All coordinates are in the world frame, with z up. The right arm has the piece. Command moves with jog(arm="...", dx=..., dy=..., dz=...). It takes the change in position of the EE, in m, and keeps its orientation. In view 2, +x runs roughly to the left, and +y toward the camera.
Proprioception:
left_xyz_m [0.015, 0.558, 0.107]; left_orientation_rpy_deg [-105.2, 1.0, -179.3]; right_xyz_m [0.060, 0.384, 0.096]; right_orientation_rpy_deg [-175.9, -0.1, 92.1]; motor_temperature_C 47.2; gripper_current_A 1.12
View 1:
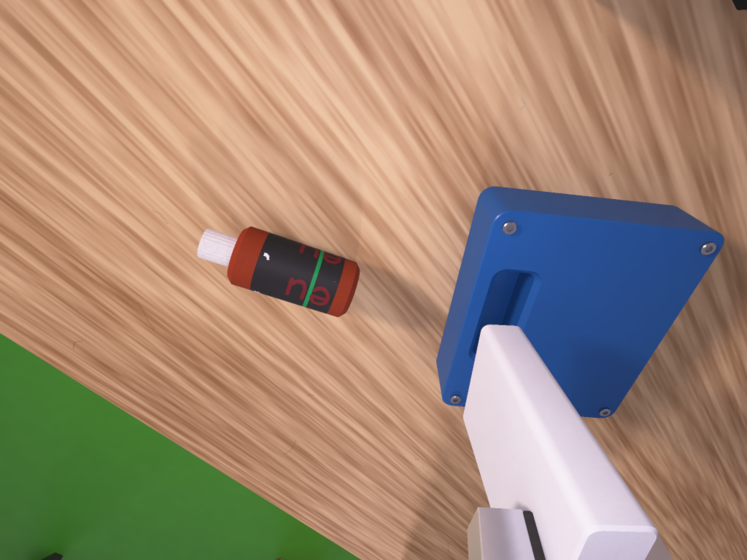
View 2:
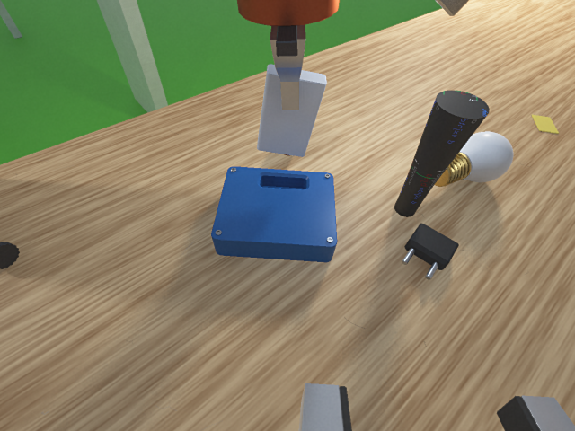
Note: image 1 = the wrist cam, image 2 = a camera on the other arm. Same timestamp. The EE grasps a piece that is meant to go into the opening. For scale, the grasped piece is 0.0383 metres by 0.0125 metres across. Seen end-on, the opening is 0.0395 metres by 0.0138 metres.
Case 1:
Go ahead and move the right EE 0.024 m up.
jog(arm="right", dx=0.000, dy=0.000, dz=0.024)
